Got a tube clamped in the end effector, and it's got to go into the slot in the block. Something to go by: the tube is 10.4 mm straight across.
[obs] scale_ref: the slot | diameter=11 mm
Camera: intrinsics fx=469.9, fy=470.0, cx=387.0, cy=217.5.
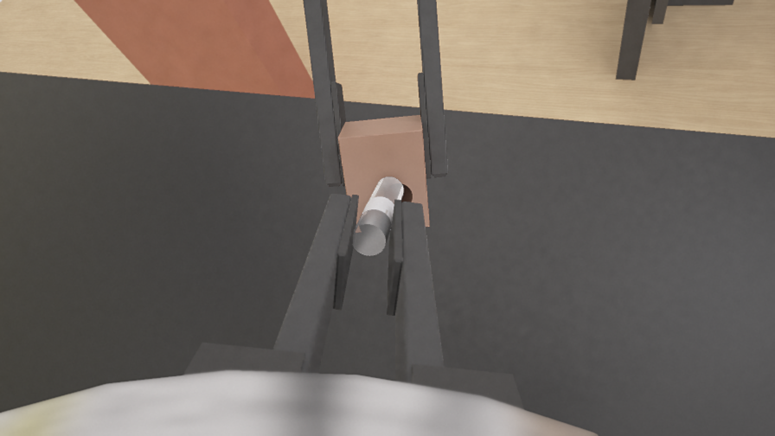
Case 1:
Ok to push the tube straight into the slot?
No. Tilt the tube's rear end 7° right, pivoting on its tip. Move the tube 3.2 mm right and 3.4 mm away from the camera. Then slide it straight in.
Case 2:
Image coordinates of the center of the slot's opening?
(398, 196)
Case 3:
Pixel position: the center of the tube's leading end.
(390, 188)
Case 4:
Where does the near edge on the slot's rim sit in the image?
(399, 183)
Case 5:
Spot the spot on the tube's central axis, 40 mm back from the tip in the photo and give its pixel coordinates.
(371, 233)
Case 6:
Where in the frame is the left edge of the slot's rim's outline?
(384, 196)
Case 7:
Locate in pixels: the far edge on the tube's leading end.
(389, 200)
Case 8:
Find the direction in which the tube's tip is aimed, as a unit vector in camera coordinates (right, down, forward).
[0.15, -0.39, 0.91]
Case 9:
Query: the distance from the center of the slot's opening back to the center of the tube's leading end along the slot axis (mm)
0.9 mm
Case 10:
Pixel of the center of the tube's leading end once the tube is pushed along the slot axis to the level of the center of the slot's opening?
(390, 188)
